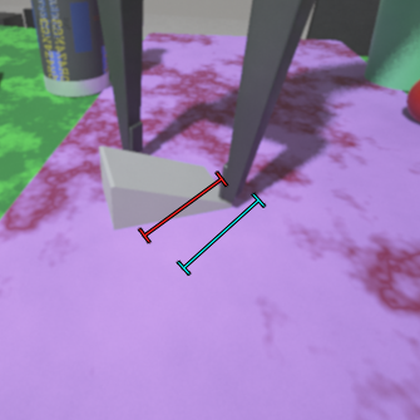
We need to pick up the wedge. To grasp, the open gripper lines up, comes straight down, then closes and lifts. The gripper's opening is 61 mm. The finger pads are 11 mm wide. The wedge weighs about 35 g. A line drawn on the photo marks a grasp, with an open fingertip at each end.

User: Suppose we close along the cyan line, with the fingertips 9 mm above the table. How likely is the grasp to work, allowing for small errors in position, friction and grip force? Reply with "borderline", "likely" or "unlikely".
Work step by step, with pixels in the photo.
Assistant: Open fingertips: (183, 268) and (258, 200)
Way in: clear.
Between the pads: nothing. They close 14 mm to the side of it.
Answer: unlikely
